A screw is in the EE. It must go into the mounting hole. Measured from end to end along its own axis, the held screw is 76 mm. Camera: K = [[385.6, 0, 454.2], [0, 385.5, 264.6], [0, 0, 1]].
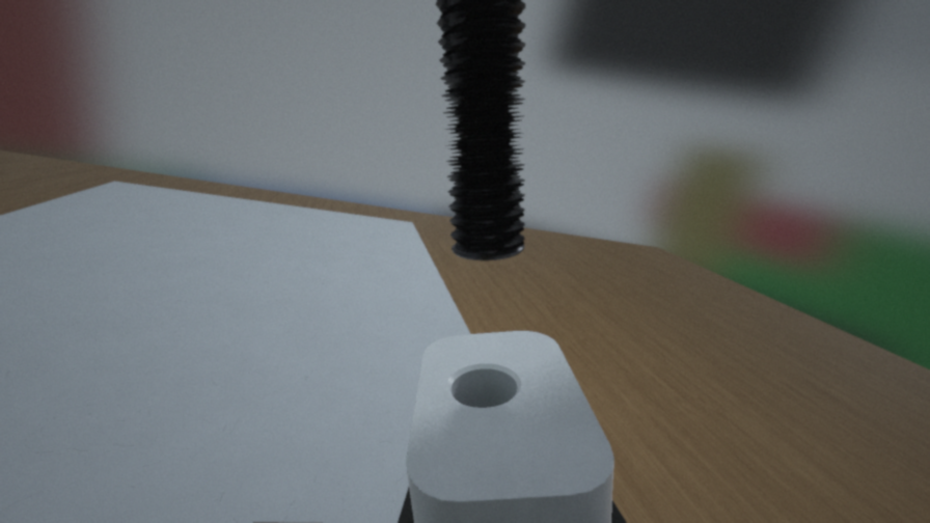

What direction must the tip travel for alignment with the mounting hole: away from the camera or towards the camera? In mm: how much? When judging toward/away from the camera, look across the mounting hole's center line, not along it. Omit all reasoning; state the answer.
Away, 4.9 mm
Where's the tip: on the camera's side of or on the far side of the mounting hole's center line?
Camera's side
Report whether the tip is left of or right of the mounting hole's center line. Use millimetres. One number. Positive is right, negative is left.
2.3
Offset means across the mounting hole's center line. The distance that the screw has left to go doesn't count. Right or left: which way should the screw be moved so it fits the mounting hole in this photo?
left
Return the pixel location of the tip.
[488, 250]
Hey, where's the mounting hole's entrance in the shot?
[483, 383]
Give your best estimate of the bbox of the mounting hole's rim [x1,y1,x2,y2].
[450, 365, 517, 404]
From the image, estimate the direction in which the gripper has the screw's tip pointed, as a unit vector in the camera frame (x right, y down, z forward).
[0.06, 0.95, 0.32]
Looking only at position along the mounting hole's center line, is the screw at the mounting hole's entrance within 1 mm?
No
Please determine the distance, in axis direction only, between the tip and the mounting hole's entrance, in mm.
28.0 mm
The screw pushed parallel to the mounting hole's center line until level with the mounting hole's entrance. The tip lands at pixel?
[496, 398]
